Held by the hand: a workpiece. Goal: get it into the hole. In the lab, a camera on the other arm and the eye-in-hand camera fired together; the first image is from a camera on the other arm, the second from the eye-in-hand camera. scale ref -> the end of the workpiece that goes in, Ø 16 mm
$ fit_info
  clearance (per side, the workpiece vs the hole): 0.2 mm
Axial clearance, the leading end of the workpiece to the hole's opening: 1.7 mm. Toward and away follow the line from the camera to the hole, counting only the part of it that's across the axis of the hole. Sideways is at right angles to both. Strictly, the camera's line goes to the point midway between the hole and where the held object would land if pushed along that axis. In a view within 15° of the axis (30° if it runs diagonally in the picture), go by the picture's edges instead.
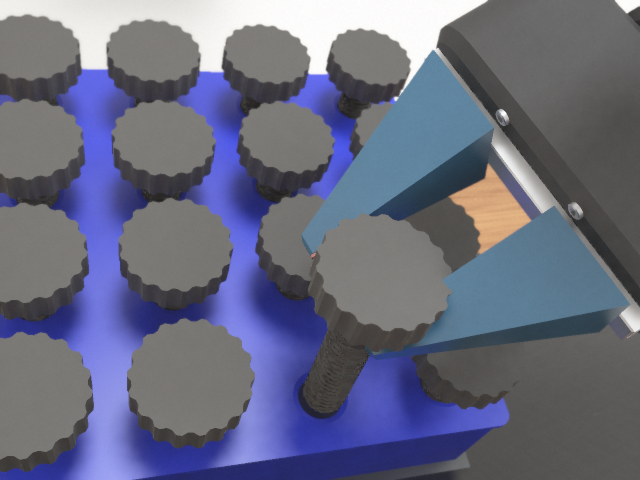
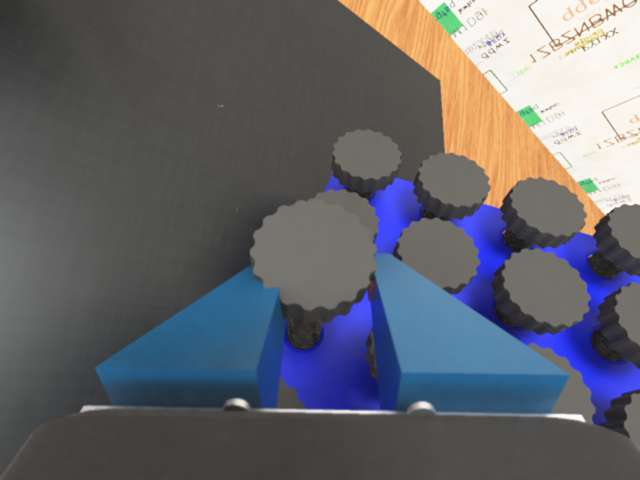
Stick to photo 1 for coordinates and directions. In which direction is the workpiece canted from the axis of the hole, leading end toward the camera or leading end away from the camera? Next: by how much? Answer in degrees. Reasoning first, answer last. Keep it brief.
Leading end at (323, 393)
50 mm back along its center line: (358, 324)
If it were straight, that would be at (360, 329)
The difference has a component of 3.8 px away from the camera
At about 2.82 px/mm, that's 3.8 / 2.82 = 1.3 mm
Its rear end leans asin(1.3 / 50) = 1° that way, so its leading end points toward the camera
=> 1 degree toward
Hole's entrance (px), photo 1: (320, 396)
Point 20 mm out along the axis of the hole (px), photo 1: (333, 373)
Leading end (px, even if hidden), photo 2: (303, 333)
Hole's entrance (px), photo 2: (303, 332)
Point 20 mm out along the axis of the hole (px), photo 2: (303, 317)
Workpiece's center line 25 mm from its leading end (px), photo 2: (305, 314)
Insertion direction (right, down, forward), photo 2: [-0.04, 0.53, 0.84]
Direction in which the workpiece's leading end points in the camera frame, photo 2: [-0.08, 0.52, 0.85]
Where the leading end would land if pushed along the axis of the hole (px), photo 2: (303, 334)
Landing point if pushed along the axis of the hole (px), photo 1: (322, 395)

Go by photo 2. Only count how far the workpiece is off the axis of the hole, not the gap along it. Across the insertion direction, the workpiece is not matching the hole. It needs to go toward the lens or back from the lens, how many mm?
Back from the lens, 0.9 mm.

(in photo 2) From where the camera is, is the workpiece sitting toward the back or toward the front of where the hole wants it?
front
